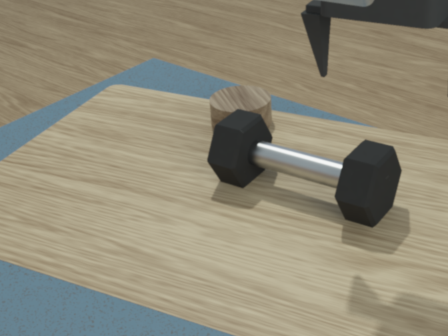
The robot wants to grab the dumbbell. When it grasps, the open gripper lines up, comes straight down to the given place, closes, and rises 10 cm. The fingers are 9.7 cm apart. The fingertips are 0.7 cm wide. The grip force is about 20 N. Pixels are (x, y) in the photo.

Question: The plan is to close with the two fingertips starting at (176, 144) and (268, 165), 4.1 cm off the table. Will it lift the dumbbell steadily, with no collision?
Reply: No
